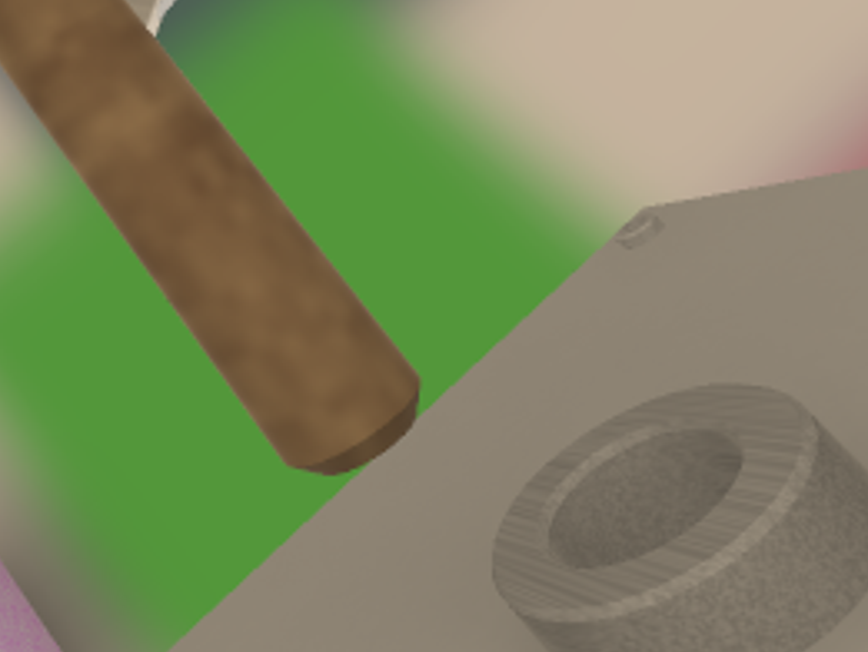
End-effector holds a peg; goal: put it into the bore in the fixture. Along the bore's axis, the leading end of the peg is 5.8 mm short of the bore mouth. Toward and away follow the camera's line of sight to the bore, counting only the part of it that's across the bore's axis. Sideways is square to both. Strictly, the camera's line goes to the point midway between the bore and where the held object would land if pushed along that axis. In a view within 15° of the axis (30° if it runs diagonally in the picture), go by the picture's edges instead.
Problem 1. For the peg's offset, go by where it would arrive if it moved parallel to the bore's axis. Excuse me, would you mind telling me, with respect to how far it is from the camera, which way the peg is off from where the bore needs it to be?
Too far from the camera
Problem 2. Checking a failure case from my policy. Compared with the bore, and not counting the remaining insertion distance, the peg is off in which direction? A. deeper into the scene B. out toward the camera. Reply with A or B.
A
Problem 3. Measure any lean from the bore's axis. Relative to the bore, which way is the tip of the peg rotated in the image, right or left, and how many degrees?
Left, 3 degrees
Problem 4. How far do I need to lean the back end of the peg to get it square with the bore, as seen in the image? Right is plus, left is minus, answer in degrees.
-3°
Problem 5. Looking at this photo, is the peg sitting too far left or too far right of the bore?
It's sitting too far left.
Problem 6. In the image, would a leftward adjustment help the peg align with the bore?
No
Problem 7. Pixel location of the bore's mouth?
(634, 489)
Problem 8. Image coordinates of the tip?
(367, 441)
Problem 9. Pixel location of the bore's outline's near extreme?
(681, 528)
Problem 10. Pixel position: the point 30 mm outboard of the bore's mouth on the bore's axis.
(250, 67)
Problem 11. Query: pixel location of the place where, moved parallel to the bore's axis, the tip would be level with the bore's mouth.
(431, 518)
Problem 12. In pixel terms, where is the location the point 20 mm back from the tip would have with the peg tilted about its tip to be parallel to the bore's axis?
(170, 204)
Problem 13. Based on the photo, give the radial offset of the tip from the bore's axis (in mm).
16.0
